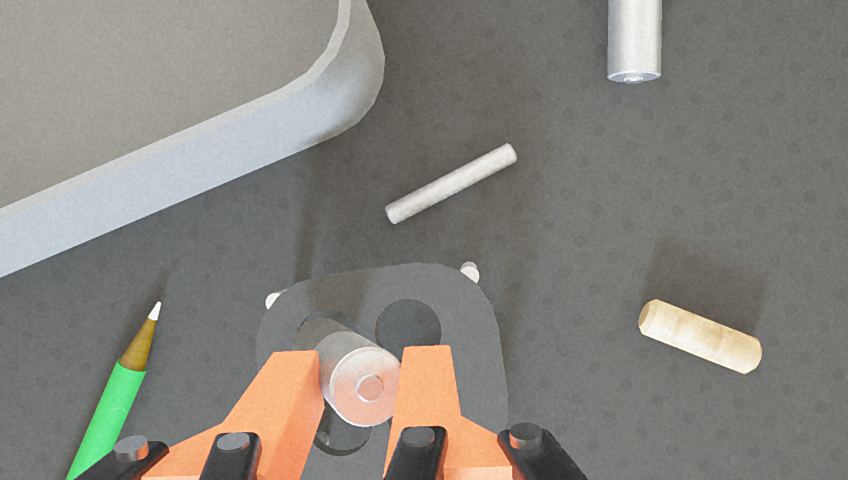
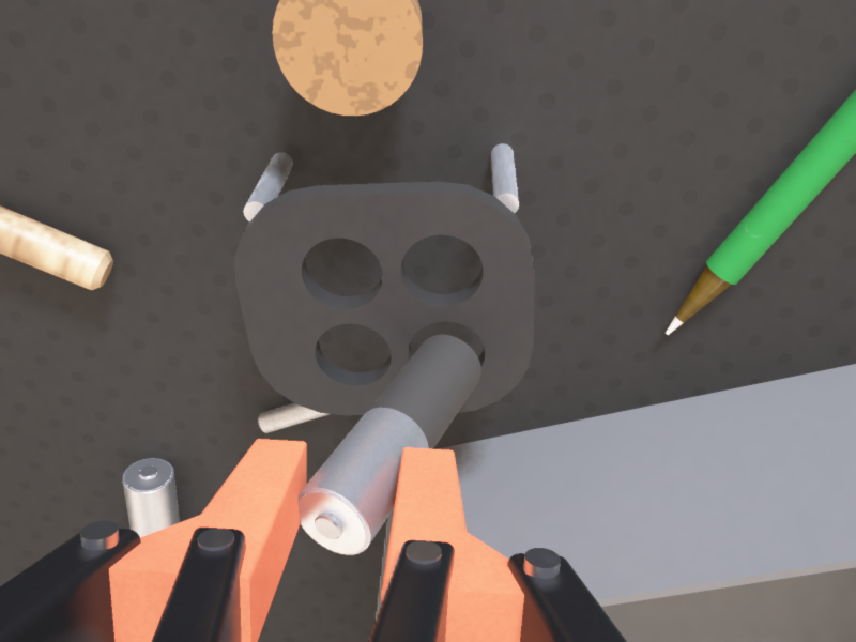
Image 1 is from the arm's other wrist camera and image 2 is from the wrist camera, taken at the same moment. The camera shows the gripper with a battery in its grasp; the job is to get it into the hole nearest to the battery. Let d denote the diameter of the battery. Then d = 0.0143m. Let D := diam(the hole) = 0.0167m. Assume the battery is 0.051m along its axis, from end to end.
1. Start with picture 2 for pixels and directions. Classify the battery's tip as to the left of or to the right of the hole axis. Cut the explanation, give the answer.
right

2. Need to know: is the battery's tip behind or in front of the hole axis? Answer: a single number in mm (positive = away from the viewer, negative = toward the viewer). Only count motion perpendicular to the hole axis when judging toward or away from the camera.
-0.3

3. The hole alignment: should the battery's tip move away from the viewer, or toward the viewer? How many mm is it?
0.3 mm away

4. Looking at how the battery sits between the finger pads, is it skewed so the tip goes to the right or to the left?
right

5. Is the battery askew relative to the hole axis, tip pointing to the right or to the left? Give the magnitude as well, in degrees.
22 degrees right

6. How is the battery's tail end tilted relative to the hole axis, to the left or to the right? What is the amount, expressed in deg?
22 degrees left

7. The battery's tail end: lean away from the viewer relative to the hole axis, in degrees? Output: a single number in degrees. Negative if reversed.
-1
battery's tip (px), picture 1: (321, 346)
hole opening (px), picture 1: (327, 342)
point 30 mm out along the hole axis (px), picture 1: (299, 365)
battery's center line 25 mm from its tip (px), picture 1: (341, 363)
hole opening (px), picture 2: (446, 353)
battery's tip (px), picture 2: (450, 362)
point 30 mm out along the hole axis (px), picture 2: (441, 448)
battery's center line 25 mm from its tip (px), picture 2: (398, 432)
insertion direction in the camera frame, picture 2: [0.05, -0.55, 0.83]
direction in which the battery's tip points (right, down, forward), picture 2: [0.41, -0.49, 0.77]
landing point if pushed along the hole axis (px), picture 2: (450, 352)
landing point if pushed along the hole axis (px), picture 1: (324, 344)
